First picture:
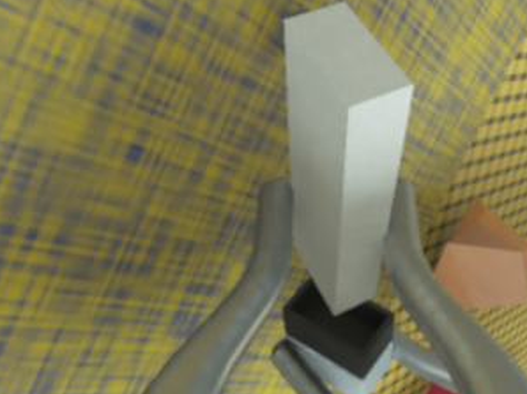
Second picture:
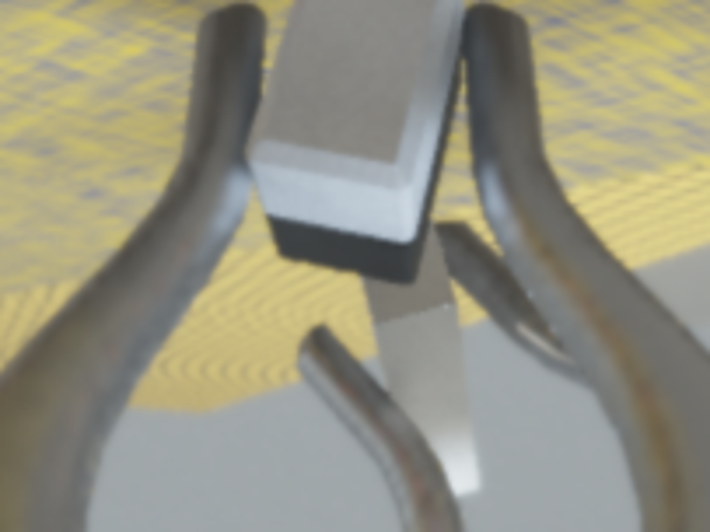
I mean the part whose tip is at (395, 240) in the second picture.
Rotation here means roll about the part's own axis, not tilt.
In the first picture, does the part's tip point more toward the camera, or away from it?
away

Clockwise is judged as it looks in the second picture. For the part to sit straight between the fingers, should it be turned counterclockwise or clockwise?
counterclockwise

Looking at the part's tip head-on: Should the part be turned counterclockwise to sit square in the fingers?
yes
